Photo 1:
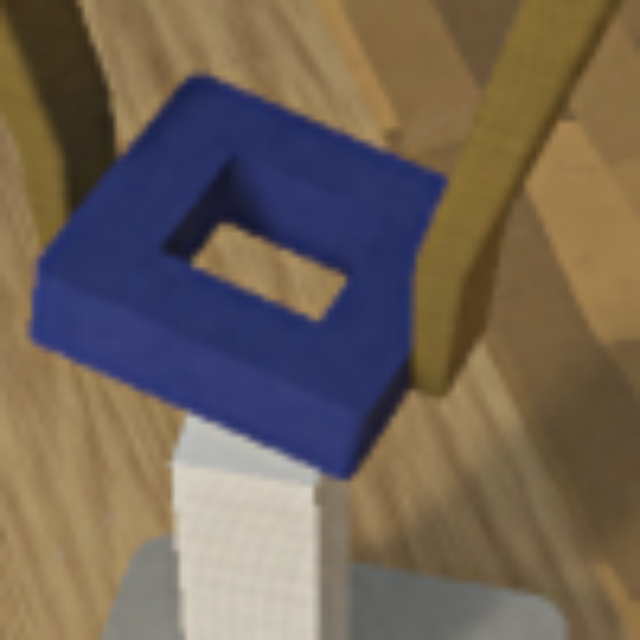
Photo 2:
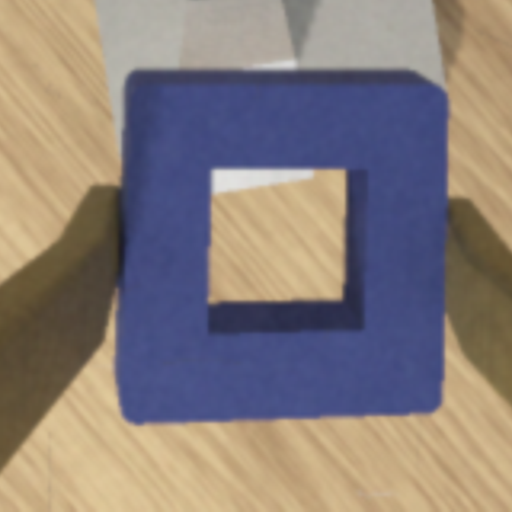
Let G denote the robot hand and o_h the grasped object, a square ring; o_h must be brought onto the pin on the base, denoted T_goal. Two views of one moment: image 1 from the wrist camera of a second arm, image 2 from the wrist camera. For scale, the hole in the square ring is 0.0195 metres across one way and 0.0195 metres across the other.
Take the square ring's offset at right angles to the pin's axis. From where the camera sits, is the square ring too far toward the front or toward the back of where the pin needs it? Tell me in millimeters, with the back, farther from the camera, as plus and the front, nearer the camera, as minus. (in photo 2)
+5 mm
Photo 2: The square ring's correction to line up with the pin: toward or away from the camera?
Toward
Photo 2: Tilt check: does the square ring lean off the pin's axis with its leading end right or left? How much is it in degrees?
9 degrees left
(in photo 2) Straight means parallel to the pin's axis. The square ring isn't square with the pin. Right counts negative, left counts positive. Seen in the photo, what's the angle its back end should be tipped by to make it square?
9°
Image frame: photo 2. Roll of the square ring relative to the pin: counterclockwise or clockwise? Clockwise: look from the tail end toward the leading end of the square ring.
clockwise
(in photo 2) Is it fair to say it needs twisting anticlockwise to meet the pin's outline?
Yes
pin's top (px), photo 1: [260, 421]
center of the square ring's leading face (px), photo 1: [261, 305]
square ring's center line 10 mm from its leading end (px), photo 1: [274, 240]
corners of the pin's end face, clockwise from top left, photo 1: [208, 358], [348, 382], [314, 487], [170, 462]
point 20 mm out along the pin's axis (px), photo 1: [256, 304]
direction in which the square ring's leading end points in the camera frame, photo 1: [-0.17, 0.61, 0.77]
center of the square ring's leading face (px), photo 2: [272, 224]
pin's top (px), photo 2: [245, 127]
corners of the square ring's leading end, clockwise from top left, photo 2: [124, 67], [423, 69], [417, 377], [113, 387]
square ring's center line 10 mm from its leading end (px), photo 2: [287, 248]
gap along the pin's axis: 26 mm
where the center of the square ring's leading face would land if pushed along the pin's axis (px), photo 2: [265, 161]
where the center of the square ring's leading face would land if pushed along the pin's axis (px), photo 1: [267, 456]
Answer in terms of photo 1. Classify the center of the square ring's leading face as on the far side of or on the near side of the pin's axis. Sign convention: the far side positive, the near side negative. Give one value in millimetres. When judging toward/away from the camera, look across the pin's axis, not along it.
-6
